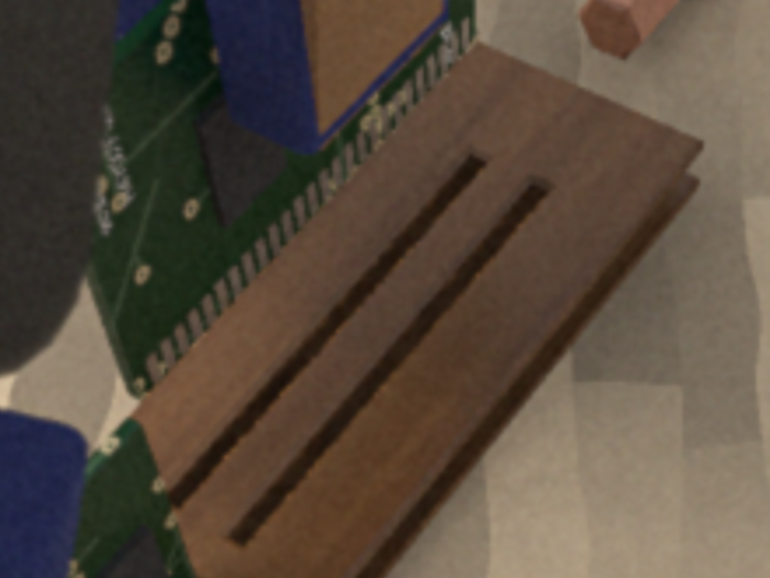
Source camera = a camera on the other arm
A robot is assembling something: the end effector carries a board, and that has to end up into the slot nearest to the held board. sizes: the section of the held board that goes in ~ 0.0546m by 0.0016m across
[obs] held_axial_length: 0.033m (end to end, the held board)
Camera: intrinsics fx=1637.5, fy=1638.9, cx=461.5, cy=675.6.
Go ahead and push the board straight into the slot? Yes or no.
Yes. It's lined up and straight, so slide it straight in.
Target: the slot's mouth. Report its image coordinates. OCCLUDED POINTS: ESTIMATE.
[332, 317]
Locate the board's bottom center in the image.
[313, 207]
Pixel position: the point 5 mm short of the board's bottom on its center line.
[306, 169]
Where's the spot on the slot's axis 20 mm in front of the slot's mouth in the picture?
[309, 178]
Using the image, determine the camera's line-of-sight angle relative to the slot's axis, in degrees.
41
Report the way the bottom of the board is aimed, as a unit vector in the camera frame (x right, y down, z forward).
[0.05, 0.47, 0.88]
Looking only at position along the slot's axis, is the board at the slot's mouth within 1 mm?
No
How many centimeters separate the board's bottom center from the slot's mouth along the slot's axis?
1.63 cm
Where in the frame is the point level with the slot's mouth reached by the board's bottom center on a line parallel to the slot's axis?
[332, 318]
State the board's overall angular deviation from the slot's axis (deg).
0
